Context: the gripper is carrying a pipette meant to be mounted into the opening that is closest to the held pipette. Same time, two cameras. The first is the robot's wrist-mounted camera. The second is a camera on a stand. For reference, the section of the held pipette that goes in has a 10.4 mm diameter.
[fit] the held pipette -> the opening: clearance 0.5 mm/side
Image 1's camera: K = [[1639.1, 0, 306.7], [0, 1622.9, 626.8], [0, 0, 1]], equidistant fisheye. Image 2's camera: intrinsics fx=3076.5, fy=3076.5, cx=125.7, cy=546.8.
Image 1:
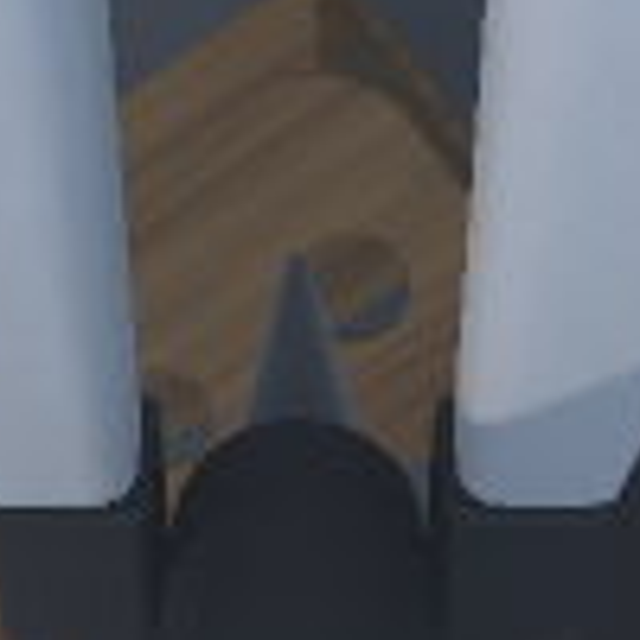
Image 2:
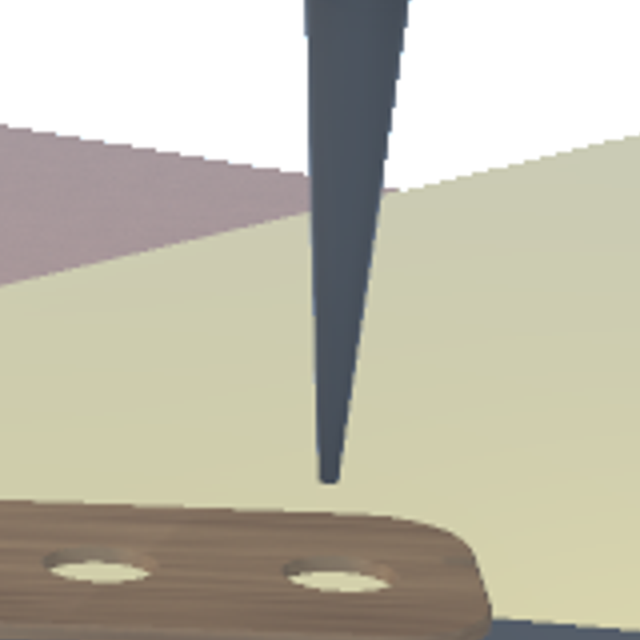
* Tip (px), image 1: (296, 262)
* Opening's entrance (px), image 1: (352, 288)
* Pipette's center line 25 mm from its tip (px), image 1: (297, 371)
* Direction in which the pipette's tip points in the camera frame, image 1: [-0.01, -0.53, 0.84]
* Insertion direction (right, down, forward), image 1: [-0.01, -0.53, 0.84]
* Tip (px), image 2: (328, 481)
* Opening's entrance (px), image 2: (339, 573)
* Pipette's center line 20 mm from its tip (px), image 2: (340, 283)
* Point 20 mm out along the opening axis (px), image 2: (352, 374)
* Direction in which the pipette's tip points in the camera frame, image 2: [-0.04, 0.95, 0.29]
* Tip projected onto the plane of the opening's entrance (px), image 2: (324, 551)
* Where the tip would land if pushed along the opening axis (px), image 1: (296, 237)
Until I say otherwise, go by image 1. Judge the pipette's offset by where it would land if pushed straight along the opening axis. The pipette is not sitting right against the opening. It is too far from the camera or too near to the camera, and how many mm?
Too near to the camera, by 5.4 mm.
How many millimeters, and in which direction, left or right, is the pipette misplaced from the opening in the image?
4.9 mm, left
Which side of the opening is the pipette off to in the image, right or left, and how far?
Left, 4.9 mm
